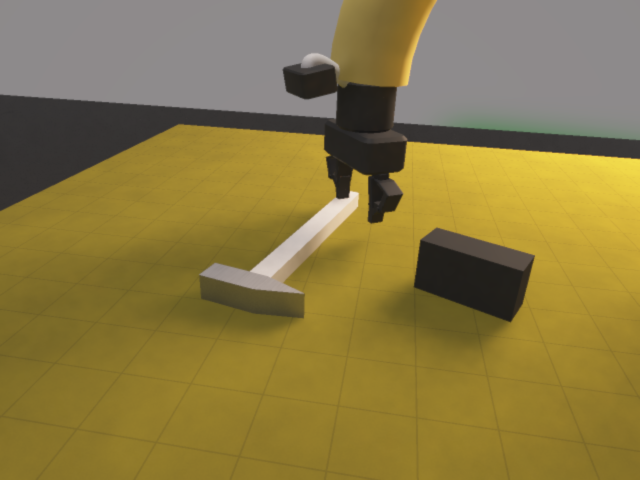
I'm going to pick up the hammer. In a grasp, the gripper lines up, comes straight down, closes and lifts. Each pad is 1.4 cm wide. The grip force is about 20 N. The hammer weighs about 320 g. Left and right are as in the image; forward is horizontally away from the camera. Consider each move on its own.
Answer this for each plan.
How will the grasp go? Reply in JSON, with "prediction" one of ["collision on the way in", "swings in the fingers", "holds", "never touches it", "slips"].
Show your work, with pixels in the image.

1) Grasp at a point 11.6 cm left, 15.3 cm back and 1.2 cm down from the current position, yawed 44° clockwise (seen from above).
Open fingertips: (209, 306) and (249, 268)
Their height above the table: 0.7 cm
Way in: clear.
The fingers overlap it by 1.6 cm from their tips.
Width at the pads: 2.3 cm
Once gripped, the pads press on it head-on.
Weight: about 320 g
Center of mass: (257, 279), 2.7 cm horizontally from the middle of where it's gripped
The pads can hold that.
Answer: {"prediction": "holds"}

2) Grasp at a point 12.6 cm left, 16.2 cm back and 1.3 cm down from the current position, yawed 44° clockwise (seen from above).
Open fingertips: (194, 313) and (236, 273)
Their height above the table: 0.6 cm
Way in: clear.
The fingers overlap it by 1.7 cm from their tips.
Width at the pads: 2.2 cm
Once gripped, the pads press on it head-on.
Weight: about 320 g
Center of mass: (257, 279), 3.1 cm horizontally from the middle of where it's gripped
The pads can hold that.
Answer: {"prediction": "holds"}

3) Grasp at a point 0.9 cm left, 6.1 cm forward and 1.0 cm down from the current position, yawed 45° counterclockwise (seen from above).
Open fingertips: (320, 193) and (372, 202)
Their height above the table: 0.9 cm
Way in: clear.
The fingers overlap it by 0.8 cm from their tips.
Width at the pads: 1.9 cm
Once gripped, the pads press on it head-on.
Weight: about 320 g
Center of mass: (257, 279), 22.5 cm horizontally from the middle of where it's gripped
That's more twist than the pads can resist.
Answer: {"prediction": "swings in the fingers"}
